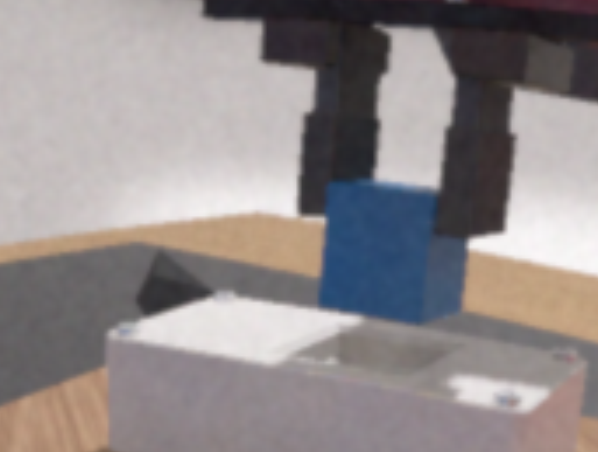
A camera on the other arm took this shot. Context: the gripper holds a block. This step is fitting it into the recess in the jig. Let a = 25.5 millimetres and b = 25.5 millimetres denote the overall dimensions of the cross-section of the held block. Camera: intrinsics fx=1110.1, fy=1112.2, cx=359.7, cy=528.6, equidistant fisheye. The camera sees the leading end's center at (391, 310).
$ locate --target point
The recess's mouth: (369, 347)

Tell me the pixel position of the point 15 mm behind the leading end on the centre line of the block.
(397, 246)
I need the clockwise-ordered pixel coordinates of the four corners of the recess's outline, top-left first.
(277, 350), (339, 325), (455, 344), (402, 373)
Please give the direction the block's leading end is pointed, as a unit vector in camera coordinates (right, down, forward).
[-0.09, 0.93, 0.36]
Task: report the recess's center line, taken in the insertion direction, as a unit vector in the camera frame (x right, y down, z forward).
[-0.05, 0.91, 0.41]
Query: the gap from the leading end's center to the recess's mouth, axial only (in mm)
12.4
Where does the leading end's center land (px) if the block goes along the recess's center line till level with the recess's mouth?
(388, 361)
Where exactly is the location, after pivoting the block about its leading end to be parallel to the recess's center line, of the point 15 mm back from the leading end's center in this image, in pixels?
(395, 246)
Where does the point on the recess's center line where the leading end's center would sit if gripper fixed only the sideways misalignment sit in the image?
(371, 298)
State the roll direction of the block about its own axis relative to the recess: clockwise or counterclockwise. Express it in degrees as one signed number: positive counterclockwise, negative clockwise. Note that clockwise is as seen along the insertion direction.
-0.1
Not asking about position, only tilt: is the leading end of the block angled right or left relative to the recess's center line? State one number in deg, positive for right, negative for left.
-1.9
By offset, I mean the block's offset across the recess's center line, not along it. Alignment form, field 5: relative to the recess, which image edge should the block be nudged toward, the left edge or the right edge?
Left edge
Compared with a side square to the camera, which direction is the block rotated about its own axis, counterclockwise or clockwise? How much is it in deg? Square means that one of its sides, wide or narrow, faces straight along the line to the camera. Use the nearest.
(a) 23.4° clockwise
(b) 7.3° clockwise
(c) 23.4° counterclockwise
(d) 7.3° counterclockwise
a
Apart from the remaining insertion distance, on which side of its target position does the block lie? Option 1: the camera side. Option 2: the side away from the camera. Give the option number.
1
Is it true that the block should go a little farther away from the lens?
Yes
